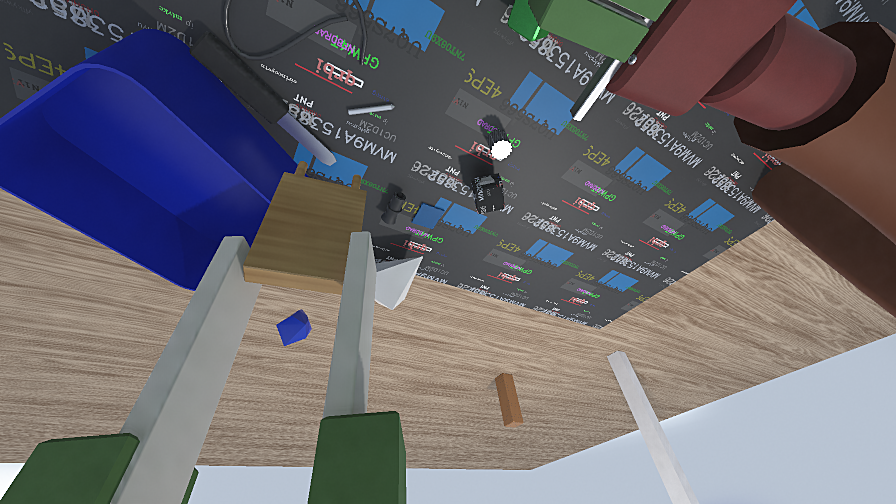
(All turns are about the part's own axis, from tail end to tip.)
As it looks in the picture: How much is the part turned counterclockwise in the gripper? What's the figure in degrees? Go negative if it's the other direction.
-18

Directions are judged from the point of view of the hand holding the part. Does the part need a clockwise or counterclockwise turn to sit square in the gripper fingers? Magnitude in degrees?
18° counterclockwise

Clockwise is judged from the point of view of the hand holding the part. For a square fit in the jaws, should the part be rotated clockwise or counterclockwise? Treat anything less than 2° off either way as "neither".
Counterclockwise
